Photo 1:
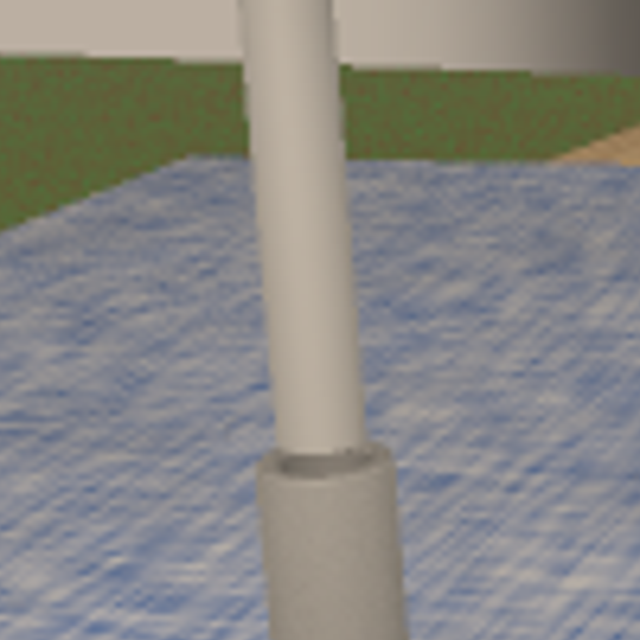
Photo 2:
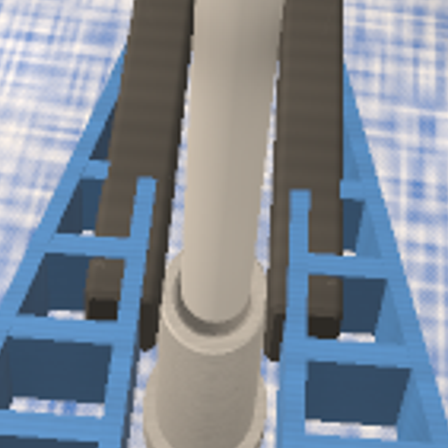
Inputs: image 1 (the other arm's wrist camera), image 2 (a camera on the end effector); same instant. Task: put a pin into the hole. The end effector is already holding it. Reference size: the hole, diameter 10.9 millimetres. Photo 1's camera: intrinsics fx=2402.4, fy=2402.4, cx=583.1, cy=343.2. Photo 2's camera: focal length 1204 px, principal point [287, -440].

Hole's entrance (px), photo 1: [324, 458]
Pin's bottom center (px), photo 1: [321, 440]
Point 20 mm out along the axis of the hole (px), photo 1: [309, 289]
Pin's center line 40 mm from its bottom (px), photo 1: [293, 94]
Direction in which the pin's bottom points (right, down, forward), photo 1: [0.05, 0.96, 0.27]
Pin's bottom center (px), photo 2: [216, 284]
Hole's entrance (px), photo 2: [214, 292]
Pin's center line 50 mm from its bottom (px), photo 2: [233, 75]
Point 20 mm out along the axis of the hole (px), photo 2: [221, 217]
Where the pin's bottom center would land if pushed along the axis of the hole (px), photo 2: [215, 291]
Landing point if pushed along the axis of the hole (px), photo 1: [323, 457]
